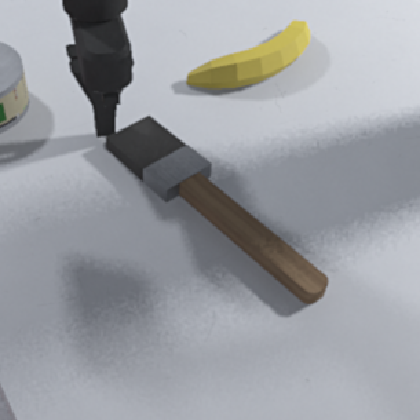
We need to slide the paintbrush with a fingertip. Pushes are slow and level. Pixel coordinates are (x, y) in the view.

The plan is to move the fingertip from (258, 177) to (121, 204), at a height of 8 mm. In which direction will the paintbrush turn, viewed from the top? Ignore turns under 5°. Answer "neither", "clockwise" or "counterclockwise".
clockwise
